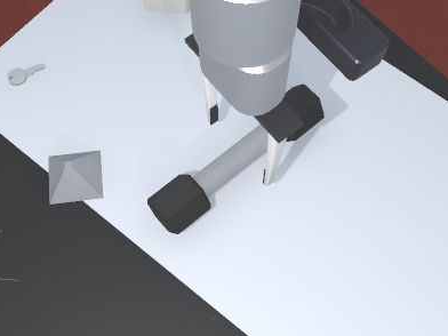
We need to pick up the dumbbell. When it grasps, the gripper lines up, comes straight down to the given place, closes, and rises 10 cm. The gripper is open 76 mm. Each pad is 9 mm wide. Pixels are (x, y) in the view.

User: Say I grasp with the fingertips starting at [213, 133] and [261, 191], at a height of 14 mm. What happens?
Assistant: It's held firmly, and lifts cleanly.
